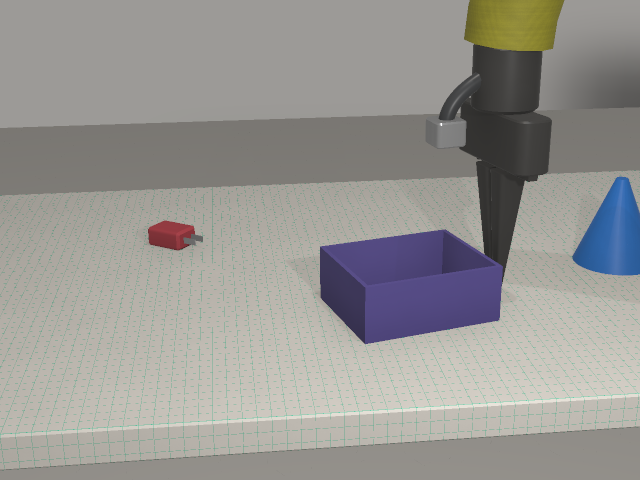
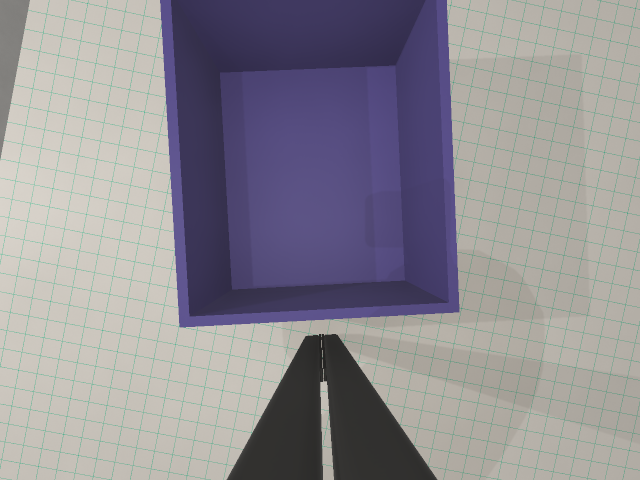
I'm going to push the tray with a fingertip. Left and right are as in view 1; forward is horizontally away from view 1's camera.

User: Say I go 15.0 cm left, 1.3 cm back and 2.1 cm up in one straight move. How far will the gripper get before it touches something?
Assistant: About 2.1 cm
